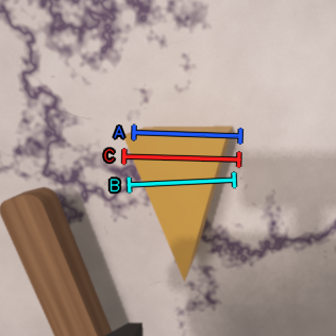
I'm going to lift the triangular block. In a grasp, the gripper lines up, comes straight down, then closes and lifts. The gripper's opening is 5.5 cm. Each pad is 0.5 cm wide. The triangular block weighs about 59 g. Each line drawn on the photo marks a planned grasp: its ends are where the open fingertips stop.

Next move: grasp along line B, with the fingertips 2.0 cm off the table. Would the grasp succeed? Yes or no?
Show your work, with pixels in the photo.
Open fingertips: (129, 184) and (234, 179)
Way in: clear.
The fingers overlap it by 1.6 cm from their tips.
Width at the pads: 3.2 cm
Once gripped, the pads press on it about 20° from head-on.
Weight: about 59 g
Center of mass: (185, 178), 0.2 cm horizontally from the middle of where it's gripped
The pads can hold that.
Answer: Yes
